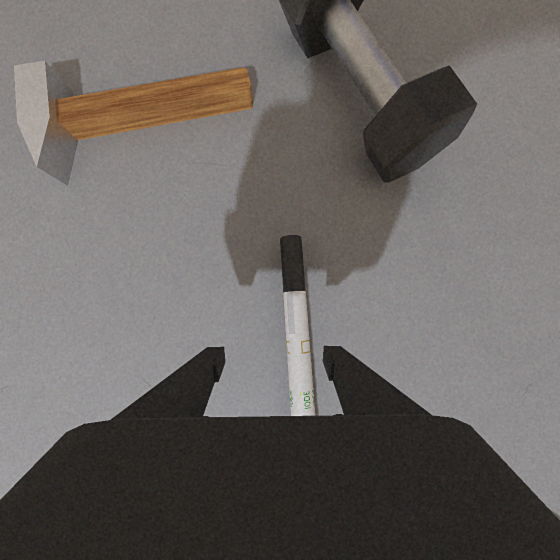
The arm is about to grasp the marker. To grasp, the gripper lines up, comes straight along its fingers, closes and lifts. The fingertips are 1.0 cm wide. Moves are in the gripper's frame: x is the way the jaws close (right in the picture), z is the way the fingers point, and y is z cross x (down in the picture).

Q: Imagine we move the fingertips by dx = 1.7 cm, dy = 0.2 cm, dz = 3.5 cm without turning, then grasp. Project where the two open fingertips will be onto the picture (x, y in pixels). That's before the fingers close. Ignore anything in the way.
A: (261, 326) and (336, 325)

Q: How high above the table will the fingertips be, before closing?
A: 0.8 cm

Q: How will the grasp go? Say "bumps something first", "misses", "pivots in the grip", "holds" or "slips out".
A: holds

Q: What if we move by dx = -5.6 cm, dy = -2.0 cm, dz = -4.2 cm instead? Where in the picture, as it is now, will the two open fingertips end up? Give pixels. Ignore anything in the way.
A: (16, 382) and (183, 380)
